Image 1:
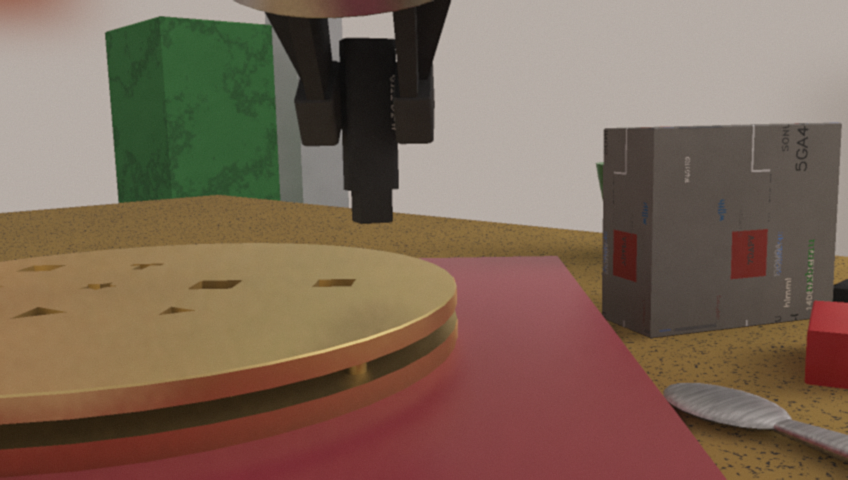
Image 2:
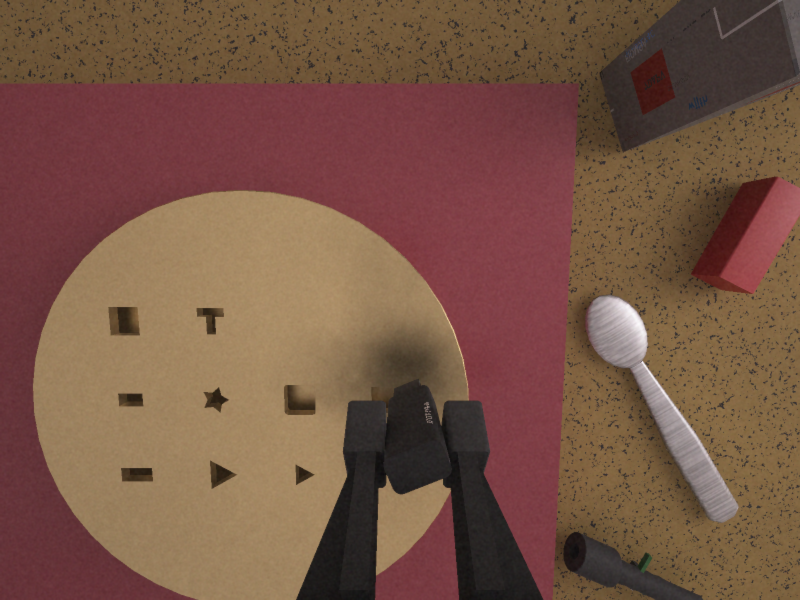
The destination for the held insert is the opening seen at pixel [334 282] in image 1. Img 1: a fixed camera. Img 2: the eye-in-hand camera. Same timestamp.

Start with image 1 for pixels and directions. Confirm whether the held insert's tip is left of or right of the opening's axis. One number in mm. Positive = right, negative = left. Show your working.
Tip at [372, 222], opening at [334, 282]
Gap along the axis ≈ 16.2 mm
Pushed straight in, it lands at [374, 276]
Its miss has a component of 39.8 px right
Scale that way ≈ 3.47 px/mm
Offset = 39.8 / 3.47 = 11.5 mm
=> 11.5

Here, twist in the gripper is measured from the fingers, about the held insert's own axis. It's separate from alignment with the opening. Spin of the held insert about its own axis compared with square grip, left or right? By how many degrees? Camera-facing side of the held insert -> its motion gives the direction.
22 degrees right

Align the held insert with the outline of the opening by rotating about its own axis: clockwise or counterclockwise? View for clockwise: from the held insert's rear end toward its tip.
clockwise

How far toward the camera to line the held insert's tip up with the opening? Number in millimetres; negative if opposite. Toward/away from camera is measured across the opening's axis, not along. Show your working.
Image 1: tip at [372, 222], opening at [334, 282]
Image 2: tip at [411, 394], opening at [384, 399]
Let g be the gap along the axis, d the offset away from image 1's camera, and s the offset to the right in image 1
s ≈ 11.4 mm
In image 1 it looks 17.1 mm out along the axis: 0.98 g + 0.19 d = 17.1
In image 2 it looks -2.7 mm out along the axis: 0.36 g - 0.91 d - 0.23 s = -2.7
Solving: g = 16.2 mm, d = 6.5 mm
=> 6.5

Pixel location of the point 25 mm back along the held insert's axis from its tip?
[369, 135]

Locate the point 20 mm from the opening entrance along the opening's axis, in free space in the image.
[331, 212]

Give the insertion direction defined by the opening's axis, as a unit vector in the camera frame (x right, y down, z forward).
[0.02, 0.99, 0.14]

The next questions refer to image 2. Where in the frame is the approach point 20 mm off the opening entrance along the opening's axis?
[382, 420]

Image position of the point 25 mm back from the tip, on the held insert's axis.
[413, 422]

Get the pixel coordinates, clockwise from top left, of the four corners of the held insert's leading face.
[394, 388], [418, 378], [427, 401], [404, 410]

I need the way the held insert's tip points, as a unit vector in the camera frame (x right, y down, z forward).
[0.00, -0.10, 1.00]

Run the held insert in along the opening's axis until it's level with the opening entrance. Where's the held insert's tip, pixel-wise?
[410, 380]

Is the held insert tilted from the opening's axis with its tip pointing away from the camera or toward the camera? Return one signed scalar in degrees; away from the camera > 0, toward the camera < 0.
1
